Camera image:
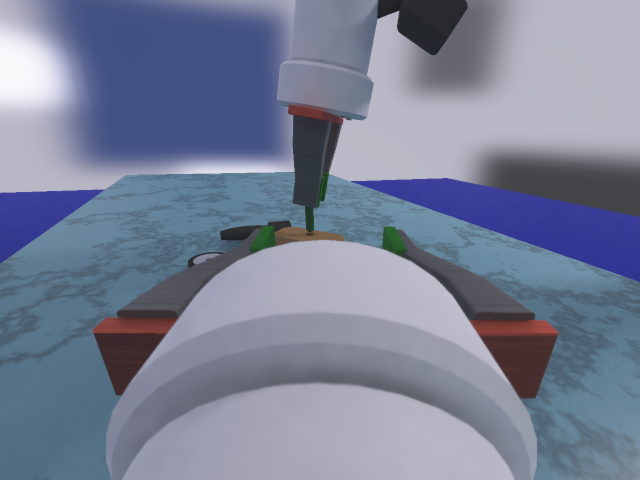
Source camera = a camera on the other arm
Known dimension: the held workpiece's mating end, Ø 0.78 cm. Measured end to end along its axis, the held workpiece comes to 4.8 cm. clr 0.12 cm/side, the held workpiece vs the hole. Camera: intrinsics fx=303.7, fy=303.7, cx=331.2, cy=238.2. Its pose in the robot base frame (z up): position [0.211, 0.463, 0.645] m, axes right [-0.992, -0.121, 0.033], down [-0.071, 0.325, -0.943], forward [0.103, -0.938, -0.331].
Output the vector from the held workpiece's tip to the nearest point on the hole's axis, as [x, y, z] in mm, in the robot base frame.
[1.1, -2.0, 0.0]

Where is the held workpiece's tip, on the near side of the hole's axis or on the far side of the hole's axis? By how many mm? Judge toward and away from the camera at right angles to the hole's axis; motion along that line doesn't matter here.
Can't tell exactly from this view: somewhere between 7.0 mm to the near side and 6.0 mm to the far side. A closer look or another angle would help.

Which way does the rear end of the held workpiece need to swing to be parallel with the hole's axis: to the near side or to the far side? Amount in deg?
Can't tell exactly from this view: probably between 1 degree to the near side and 29 degrees to the far side. A closer look or another angle would help.

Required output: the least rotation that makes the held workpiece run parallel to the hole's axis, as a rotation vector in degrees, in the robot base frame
[5, -2, 0]

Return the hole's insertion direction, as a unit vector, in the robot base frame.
[0.00, 0.00, -1.00]

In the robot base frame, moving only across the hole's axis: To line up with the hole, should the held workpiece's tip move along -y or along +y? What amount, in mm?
Unclear from this view: probably between 9.0 mm -y and 3.0 mm +y. I'd look again from closer, or from another side.
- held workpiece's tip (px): (310, 231)
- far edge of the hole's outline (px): (309, 232)
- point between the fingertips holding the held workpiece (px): (309, 201)
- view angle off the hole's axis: 71 degrees
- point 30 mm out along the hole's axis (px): (309, 203)
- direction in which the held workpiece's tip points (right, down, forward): [0.02, 0.92, 0.40]
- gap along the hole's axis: 2.8 mm
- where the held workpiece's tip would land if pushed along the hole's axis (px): (310, 234)
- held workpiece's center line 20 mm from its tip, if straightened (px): (310, 211)
